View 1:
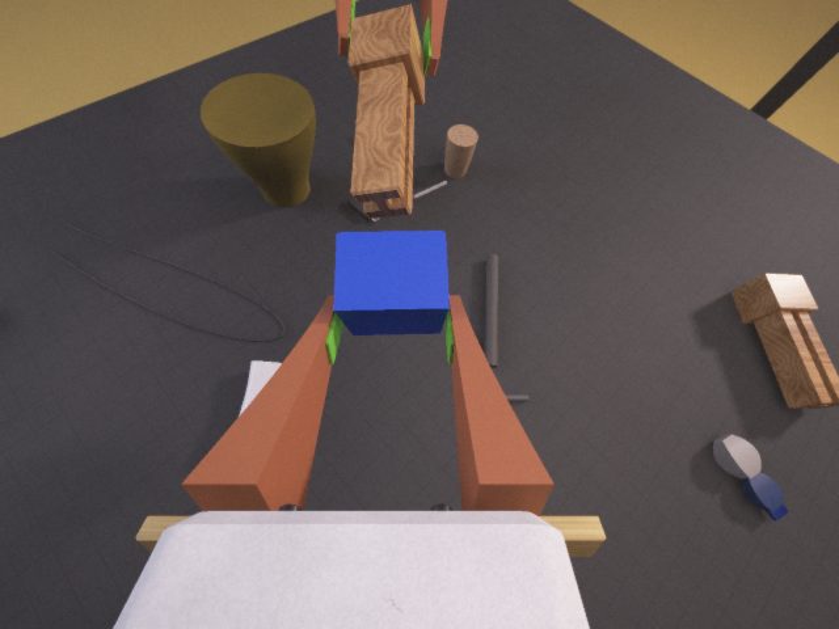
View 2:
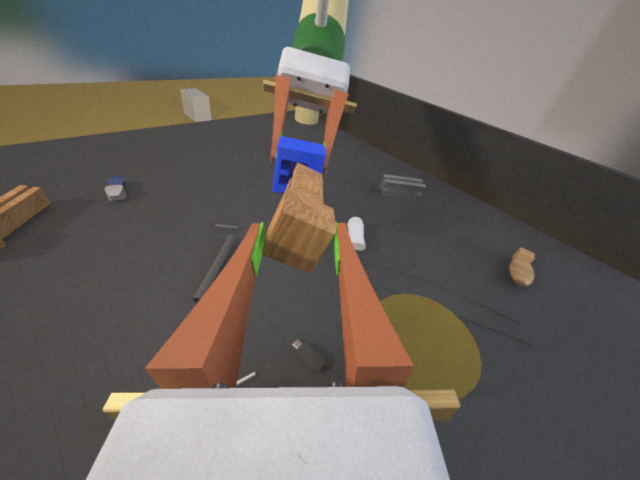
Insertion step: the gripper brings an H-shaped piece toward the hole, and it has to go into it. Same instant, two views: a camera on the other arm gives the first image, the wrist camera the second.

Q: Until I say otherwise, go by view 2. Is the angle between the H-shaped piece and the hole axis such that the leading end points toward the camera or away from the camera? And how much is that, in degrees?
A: 0 deg
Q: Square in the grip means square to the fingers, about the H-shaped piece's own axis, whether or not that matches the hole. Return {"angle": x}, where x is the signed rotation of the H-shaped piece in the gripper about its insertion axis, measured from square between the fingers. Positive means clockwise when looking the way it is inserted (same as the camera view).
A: {"angle": 27}
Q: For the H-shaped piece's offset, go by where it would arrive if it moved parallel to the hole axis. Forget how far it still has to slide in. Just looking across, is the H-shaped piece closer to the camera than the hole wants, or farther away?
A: closer
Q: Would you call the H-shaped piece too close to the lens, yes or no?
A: Yes
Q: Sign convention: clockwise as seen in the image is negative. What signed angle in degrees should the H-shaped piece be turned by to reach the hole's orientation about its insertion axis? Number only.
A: 15
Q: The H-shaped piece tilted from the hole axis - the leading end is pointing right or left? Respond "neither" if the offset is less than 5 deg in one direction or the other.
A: neither
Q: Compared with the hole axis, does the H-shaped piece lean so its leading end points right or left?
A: Right
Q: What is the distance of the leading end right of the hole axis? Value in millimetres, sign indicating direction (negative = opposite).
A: 11.6
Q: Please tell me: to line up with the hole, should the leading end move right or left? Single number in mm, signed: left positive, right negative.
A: 11.6
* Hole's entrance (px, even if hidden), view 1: (404, 254)
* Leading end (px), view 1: (382, 205)
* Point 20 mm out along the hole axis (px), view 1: (404, 219)
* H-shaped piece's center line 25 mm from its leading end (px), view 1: (384, 164)
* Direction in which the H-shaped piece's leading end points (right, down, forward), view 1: [-0.02, 0.96, -0.27]
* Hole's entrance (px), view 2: (292, 174)
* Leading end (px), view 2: (304, 179)
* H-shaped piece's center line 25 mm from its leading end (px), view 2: (303, 189)
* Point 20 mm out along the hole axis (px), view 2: (292, 181)
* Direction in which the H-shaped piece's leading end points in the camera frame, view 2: [-0.01, -0.54, 0.84]
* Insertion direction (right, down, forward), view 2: [-0.05, -0.54, 0.84]
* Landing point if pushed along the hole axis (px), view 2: (304, 170)
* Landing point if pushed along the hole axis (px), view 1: (382, 250)
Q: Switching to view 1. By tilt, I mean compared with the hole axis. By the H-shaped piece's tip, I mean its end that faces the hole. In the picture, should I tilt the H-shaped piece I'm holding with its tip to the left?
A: No
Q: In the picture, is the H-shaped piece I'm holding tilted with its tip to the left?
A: Yes
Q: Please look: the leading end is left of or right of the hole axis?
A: Left
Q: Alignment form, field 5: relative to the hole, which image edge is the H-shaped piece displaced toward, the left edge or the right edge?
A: Left edge
